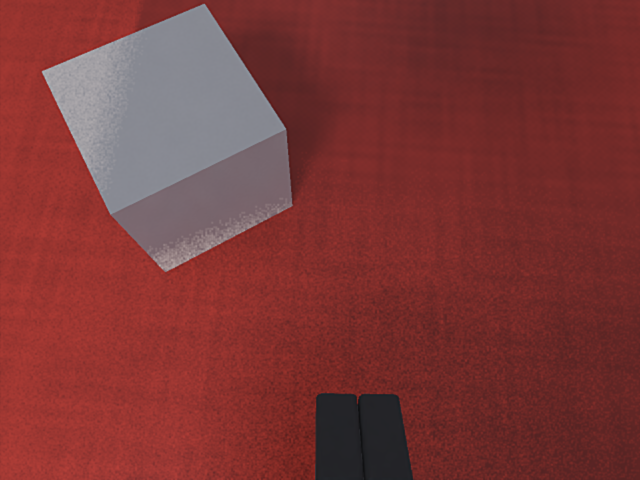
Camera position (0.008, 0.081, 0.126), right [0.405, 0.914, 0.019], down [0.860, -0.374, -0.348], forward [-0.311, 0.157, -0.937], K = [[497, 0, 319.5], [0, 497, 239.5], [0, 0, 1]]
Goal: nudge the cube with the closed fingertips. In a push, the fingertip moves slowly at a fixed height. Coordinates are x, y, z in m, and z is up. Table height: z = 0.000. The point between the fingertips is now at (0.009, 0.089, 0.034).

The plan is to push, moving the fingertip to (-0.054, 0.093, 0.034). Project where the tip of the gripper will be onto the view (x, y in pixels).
(246, 122)

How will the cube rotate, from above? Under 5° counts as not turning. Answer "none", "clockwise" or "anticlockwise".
anticlockwise
